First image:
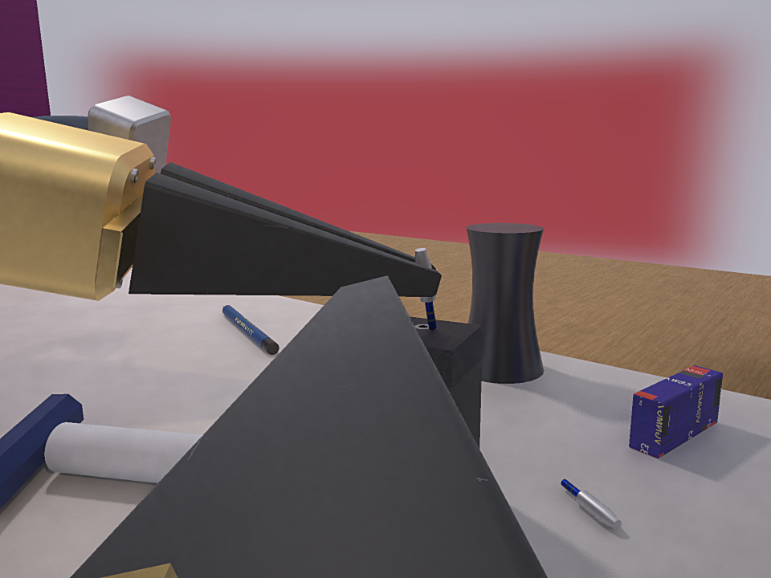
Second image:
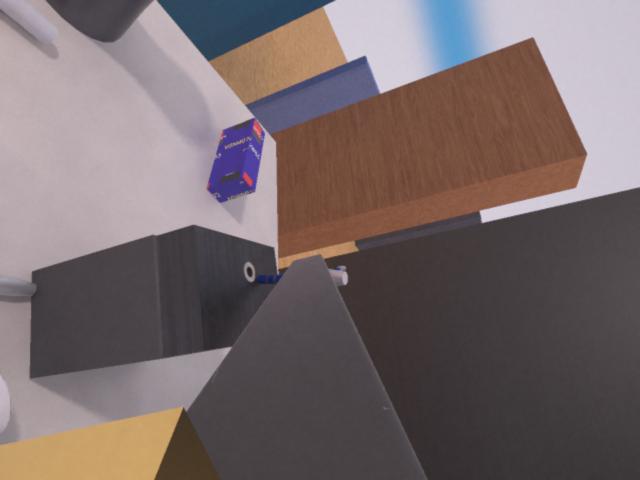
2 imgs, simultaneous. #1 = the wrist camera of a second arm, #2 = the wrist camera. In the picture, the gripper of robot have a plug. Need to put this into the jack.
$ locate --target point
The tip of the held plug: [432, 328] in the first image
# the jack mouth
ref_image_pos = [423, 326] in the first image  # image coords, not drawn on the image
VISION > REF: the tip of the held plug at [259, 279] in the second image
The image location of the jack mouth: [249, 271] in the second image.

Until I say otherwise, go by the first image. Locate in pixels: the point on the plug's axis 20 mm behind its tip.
[426, 286]
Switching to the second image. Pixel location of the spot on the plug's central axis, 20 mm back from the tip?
[304, 278]
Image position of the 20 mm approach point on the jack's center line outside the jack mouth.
[297, 261]
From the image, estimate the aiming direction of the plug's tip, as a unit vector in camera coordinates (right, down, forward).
[-0.88, 0.07, 0.47]
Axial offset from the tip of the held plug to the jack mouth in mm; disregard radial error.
0.4 mm
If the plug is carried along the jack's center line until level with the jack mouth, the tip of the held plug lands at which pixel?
[258, 279]
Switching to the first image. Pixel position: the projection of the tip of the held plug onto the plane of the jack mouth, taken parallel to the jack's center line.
[432, 329]
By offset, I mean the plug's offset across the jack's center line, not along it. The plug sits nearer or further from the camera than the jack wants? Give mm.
Nearer, 4.6 mm.
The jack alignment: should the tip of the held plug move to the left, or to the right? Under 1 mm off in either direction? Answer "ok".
left
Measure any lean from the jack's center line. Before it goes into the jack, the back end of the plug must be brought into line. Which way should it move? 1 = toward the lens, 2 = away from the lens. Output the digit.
2
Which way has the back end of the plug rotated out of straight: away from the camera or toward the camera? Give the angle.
Toward the camera, 8°
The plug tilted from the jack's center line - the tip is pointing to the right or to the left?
right
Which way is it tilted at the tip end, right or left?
right
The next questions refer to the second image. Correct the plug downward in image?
No
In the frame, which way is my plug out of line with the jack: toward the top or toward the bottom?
bottom
